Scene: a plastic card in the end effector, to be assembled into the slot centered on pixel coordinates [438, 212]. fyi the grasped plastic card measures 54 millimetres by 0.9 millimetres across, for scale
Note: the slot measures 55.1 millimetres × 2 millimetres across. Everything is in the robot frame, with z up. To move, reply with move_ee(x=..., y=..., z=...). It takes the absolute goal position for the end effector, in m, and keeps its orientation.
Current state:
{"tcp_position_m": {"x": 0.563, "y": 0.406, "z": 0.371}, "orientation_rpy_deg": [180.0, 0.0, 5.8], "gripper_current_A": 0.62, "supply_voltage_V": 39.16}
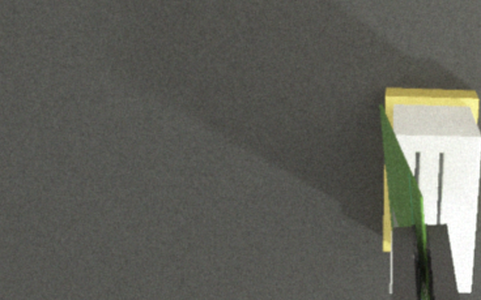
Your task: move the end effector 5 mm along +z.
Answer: move_ee(x=0.563, y=0.406, z=0.376)
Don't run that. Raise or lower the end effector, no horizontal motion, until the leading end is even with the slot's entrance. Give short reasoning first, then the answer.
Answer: Now at {"x": 0.563, "y": 0.406, "z": 0.371}
Move by {"x": 0.000, "y": 0.000, "z": -0.012}
x: 0.563 + 0.000 = 0.563
y: 0.406 + 0.000 = 0.406
z: 0.371 - 0.012 = 0.359
=> move_ee(x=0.563, y=0.406, z=0.359)
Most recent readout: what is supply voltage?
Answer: 39.16 V
